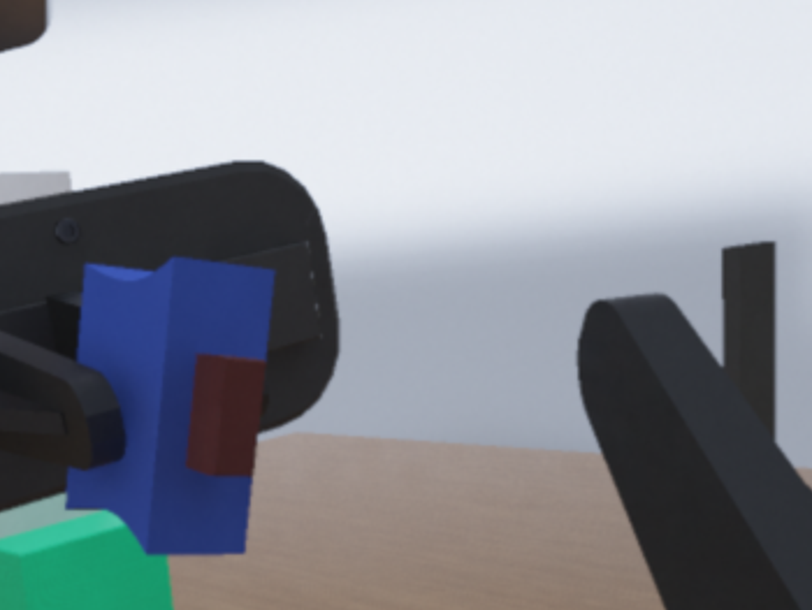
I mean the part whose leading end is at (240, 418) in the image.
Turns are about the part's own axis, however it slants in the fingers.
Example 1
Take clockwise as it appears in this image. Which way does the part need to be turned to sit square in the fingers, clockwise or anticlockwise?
Anticlockwise
